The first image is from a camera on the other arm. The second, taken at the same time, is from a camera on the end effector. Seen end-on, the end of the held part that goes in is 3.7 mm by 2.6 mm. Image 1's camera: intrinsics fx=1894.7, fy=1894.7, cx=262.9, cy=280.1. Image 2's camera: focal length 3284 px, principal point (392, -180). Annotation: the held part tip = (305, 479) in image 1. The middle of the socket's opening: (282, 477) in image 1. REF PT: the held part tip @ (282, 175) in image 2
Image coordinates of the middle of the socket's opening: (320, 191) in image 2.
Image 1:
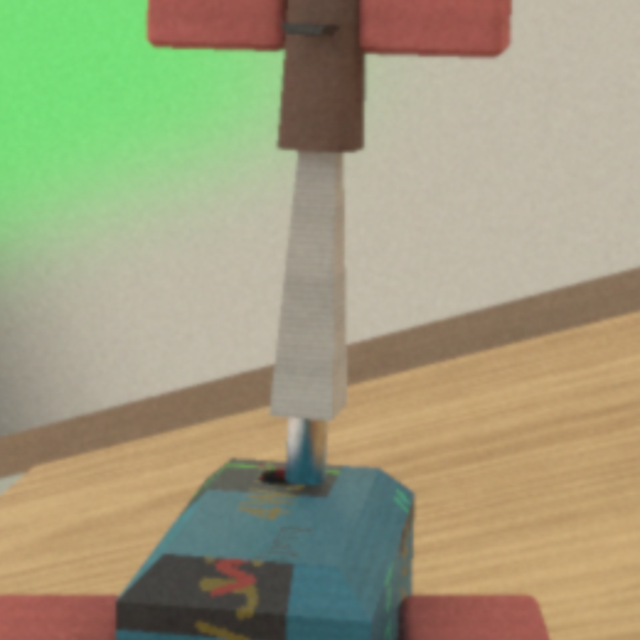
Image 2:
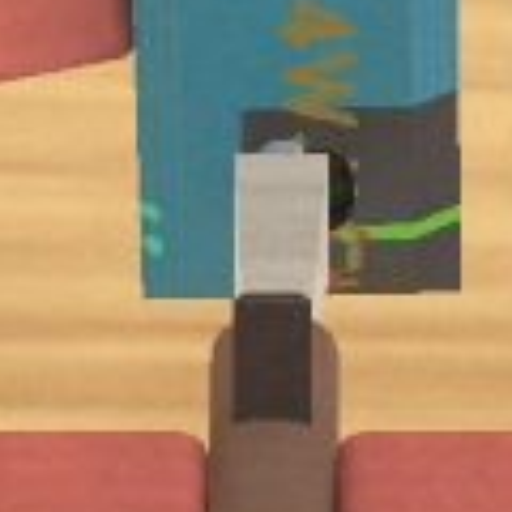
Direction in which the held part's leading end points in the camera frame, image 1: [-0.04, 0.99, 0.13]
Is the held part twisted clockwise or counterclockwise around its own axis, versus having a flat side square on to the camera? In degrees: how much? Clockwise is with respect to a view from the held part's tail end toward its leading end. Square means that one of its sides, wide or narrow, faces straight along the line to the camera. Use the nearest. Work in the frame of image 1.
Clockwise, 9°
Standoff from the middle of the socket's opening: 0.000 m
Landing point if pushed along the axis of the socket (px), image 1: (305, 482)
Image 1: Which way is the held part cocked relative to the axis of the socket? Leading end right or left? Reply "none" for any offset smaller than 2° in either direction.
none
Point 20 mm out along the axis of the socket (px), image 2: (326, 371)
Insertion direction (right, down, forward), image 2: [-0.03, -0.26, 0.97]
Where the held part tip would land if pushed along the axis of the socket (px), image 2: (282, 173)
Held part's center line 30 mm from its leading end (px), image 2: (271, 498)
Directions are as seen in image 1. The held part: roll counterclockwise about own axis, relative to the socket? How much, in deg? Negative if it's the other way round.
-1
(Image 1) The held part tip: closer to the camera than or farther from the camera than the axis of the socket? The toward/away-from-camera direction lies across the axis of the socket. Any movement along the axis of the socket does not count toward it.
Closer
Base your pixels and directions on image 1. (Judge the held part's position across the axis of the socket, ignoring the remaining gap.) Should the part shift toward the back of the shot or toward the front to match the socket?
Toward the back
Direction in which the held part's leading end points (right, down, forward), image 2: [-0.02, -0.31, 0.95]
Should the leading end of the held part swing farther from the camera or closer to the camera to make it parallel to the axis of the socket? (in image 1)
Farther
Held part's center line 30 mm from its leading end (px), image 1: (326, 36)
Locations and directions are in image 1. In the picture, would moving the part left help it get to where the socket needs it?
Yes
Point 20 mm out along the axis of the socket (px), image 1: (288, 189)
